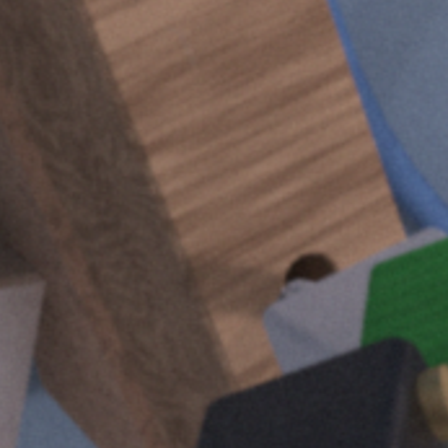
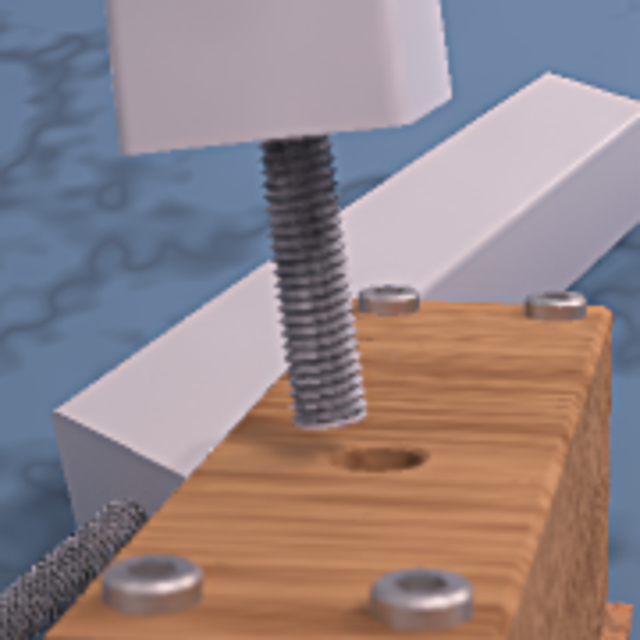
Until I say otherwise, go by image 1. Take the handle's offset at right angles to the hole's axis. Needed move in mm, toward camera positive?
-2.4 mm
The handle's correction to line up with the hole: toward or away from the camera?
Away
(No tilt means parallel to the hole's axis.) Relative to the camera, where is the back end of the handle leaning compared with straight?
Toward the camera
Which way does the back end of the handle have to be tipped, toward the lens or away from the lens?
Away from the lens
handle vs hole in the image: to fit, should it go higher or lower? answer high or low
high
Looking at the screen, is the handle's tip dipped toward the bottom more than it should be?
No
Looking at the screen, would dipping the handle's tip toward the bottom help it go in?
Yes
